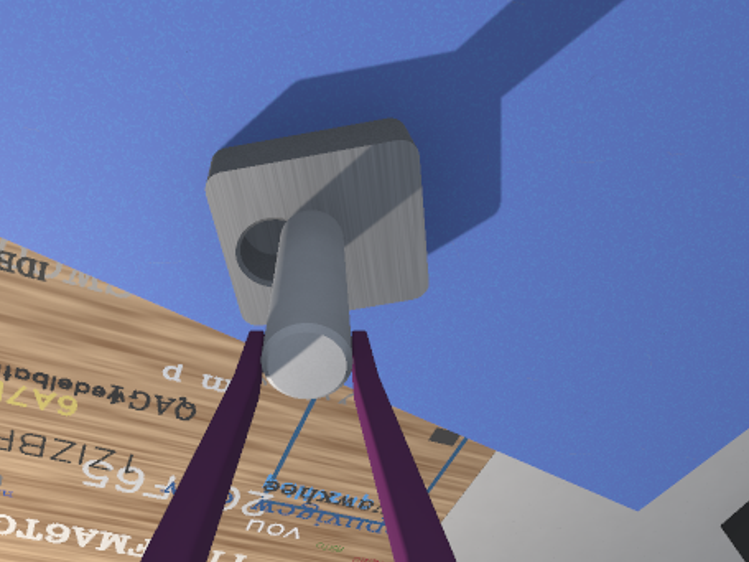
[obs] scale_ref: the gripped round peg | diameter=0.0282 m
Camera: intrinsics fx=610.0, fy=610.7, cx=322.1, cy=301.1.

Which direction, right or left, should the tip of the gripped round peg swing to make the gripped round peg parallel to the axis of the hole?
left

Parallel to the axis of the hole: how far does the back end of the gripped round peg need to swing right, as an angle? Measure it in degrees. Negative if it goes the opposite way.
4

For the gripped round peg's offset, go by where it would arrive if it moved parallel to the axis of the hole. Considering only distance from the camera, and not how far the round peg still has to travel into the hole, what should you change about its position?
Move it farther from the camera

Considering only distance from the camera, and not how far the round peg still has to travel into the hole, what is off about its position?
It is too close to the camera

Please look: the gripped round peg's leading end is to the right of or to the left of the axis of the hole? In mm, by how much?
17 mm right

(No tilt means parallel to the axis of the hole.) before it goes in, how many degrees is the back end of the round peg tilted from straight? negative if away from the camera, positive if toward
+6°

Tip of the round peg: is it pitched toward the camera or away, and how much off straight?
Away, 6°

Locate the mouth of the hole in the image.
(275, 253)

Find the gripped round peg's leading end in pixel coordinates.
(311, 238)

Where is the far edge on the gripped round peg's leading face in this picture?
(312, 262)

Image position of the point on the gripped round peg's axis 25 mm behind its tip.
(311, 261)

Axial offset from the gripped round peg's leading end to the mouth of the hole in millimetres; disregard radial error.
2 mm

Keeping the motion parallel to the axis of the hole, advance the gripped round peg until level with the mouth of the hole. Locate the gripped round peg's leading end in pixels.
(311, 236)
